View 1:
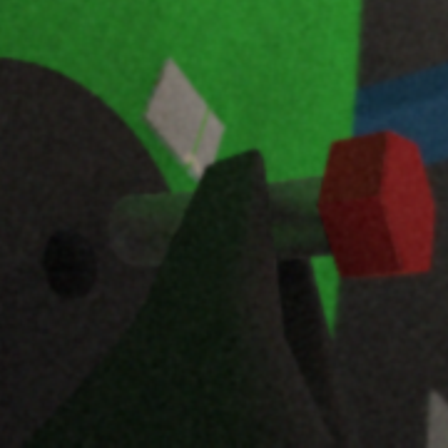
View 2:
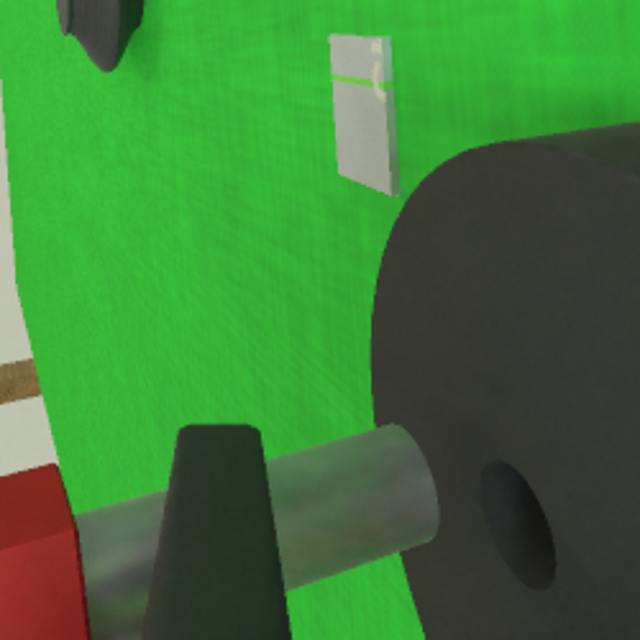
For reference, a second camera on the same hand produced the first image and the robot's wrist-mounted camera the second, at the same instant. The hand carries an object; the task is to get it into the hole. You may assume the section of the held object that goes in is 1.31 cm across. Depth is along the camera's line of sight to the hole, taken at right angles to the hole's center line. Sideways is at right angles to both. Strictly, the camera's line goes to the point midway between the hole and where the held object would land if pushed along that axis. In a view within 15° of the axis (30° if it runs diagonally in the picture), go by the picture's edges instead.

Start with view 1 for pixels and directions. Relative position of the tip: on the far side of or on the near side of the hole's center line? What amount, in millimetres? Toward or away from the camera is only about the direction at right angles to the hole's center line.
Far side, 7.3 mm

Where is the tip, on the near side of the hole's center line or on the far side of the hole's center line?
Far side

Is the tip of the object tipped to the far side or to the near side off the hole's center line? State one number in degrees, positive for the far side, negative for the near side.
1

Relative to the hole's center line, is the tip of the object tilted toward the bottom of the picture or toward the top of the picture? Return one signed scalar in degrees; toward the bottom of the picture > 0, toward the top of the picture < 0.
-3

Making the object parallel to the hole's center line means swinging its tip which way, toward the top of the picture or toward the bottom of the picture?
Down

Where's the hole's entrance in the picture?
(70, 264)

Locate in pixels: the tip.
(132, 230)

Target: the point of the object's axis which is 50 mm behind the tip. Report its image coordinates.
(402, 204)

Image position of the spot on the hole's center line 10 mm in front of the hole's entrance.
(113, 263)

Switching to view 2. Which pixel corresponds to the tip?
(407, 481)

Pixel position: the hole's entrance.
(515, 522)

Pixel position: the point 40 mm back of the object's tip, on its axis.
(88, 583)

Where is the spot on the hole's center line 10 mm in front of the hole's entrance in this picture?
(442, 547)

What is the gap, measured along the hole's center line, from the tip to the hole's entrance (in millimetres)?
9.0 mm

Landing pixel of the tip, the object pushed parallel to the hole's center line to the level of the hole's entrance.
(468, 463)

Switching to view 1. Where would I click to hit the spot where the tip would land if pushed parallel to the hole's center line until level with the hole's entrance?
(95, 232)

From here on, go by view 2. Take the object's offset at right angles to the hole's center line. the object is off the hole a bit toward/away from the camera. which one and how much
away, 5.9 mm

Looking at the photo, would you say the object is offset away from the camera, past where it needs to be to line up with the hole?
Yes
